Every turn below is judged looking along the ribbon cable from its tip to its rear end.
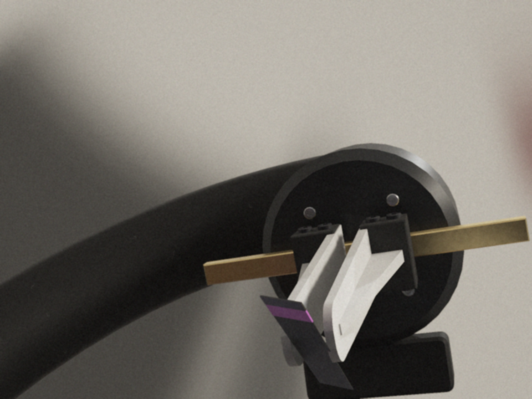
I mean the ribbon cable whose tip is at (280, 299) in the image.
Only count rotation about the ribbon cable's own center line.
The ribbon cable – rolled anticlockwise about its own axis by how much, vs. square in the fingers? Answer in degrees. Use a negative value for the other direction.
-17
